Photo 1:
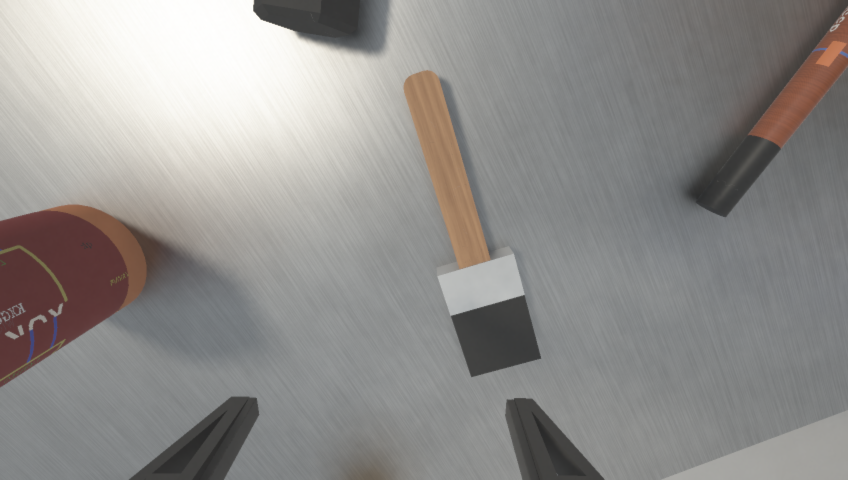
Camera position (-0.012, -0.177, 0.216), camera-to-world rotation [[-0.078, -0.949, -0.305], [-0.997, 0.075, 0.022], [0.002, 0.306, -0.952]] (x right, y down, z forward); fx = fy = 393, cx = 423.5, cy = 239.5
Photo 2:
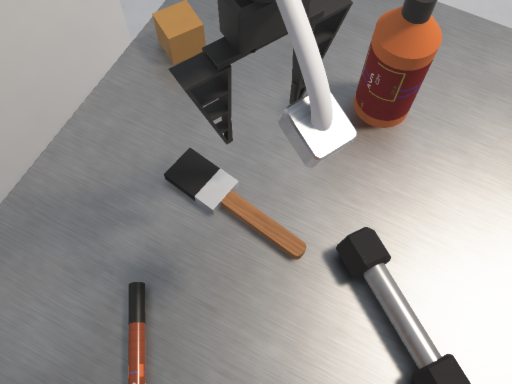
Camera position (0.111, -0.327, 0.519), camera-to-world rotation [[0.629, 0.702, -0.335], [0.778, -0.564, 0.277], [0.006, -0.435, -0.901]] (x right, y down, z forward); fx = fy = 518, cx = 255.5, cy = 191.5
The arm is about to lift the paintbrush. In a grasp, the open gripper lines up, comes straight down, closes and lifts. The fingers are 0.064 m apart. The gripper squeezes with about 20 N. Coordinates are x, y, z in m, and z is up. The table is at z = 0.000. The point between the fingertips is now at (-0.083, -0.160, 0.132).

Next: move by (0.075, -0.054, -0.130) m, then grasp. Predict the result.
A finger hits the paintbrush on the way in.

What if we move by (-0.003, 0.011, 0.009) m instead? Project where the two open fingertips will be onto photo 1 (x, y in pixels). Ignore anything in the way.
(200, 445) and (465, 447)

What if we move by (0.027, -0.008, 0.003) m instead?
(263, 316) and (540, 318)
